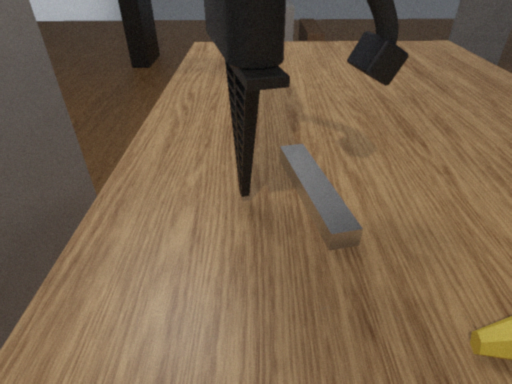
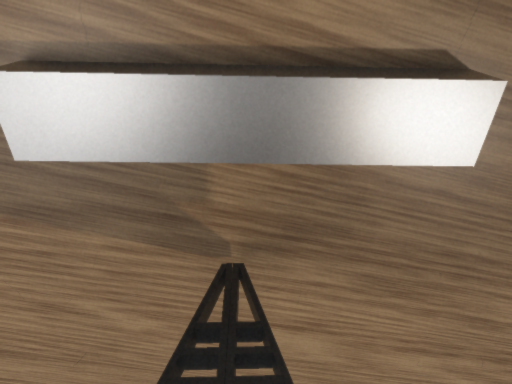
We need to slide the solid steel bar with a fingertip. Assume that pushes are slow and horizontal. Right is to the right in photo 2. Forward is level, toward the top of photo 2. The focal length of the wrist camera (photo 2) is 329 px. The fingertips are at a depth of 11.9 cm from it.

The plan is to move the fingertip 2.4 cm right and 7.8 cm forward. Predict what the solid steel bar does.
It slides, and turns counterclockwise by about 30° (seen from above).

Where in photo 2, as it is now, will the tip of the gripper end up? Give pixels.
(321, 28)

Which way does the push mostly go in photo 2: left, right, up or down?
up

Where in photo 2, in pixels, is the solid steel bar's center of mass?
(248, 113)
